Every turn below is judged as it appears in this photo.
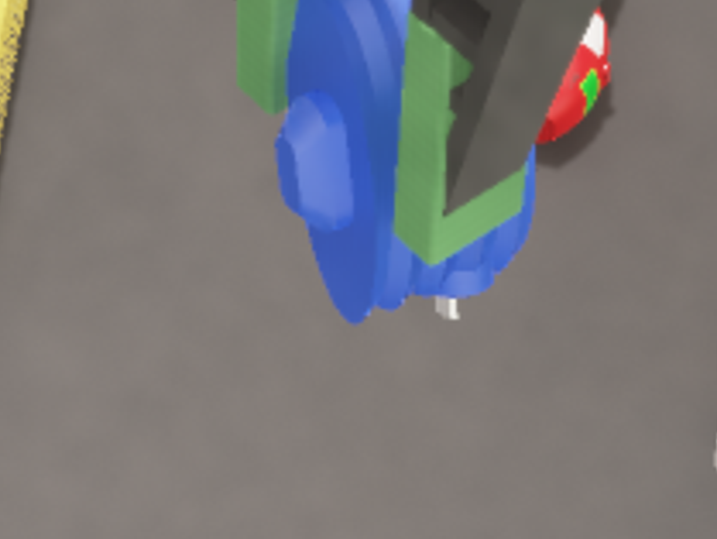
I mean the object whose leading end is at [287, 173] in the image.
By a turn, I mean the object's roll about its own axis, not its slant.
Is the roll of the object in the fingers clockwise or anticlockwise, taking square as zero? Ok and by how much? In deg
26° anticlockwise
